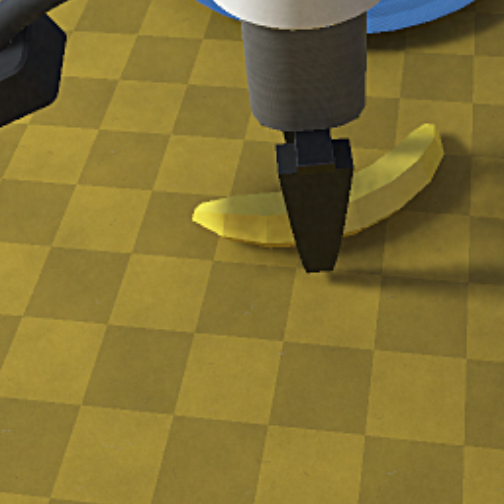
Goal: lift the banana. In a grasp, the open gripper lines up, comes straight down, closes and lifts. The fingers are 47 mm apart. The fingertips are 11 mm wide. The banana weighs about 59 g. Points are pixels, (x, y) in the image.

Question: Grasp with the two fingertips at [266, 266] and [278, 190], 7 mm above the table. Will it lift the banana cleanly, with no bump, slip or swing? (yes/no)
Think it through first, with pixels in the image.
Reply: Way in: clear.
The fingers overlap it by 17 mm from their tips.
Width at the pads: 28 mm
Once gripped, the pads press on it about 5° from head-on.
Weight: about 59 g
Center of mass: [340, 196], 37 mm horizontally from the middle of where it's gripped
The pads can hold that.
Answer: yes
